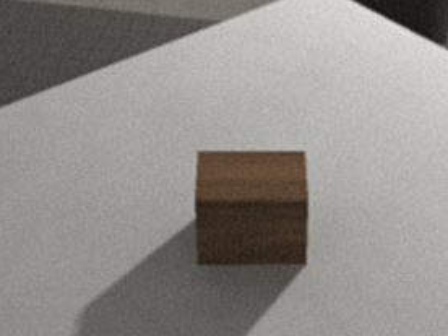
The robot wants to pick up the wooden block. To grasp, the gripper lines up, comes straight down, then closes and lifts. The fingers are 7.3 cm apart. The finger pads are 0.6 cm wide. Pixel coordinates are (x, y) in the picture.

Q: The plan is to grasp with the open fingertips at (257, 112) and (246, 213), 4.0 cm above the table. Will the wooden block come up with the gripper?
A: No
